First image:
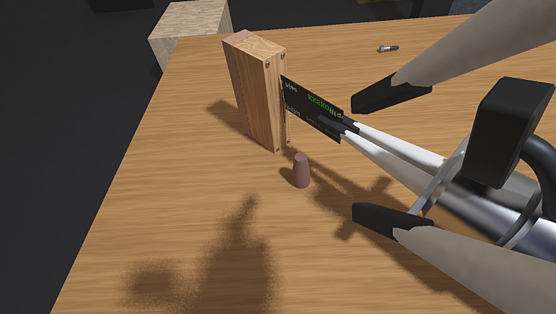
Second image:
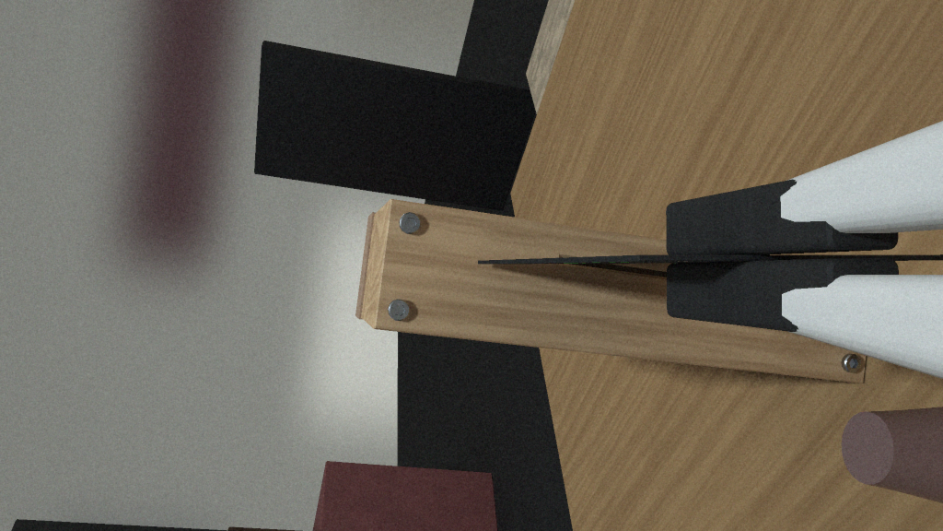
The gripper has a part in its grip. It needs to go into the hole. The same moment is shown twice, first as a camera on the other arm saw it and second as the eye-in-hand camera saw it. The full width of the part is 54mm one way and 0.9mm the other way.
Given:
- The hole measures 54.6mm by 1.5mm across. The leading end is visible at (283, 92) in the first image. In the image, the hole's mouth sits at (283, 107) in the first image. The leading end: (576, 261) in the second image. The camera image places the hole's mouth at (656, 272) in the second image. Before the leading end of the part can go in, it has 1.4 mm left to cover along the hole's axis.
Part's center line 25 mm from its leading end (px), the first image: (298, 102)
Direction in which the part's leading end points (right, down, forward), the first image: [-0.70, -0.55, 0.45]
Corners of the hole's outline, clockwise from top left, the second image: (564, 257), (743, 282), (742, 287), (563, 263)
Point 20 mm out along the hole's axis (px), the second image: (693, 272)
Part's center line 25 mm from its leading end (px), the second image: (619, 261)
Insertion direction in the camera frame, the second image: [-0.21, 0.01, 0.98]
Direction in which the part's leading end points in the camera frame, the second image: [-0.26, 0.00, 0.97]
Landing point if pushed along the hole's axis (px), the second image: (575, 262)
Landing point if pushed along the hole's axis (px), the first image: (282, 92)
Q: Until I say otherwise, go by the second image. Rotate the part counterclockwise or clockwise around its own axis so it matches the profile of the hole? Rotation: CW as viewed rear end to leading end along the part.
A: Clockwise
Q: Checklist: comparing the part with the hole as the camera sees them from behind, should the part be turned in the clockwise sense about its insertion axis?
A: Yes
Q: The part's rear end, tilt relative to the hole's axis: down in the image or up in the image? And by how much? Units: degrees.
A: 0°
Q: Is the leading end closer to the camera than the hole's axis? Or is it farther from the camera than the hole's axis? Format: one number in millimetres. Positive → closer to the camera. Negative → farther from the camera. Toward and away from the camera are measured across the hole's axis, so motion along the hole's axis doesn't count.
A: 23.1
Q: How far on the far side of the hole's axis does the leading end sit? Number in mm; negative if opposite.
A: -23.1
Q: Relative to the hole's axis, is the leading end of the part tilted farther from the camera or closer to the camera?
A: Closer
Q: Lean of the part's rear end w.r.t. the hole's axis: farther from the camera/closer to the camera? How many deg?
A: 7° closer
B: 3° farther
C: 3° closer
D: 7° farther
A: B
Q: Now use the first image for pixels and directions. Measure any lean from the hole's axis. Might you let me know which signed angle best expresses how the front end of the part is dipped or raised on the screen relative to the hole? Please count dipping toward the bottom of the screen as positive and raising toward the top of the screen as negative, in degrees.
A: -2°
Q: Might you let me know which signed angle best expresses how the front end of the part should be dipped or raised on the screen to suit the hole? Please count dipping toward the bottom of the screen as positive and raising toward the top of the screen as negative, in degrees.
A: +2°
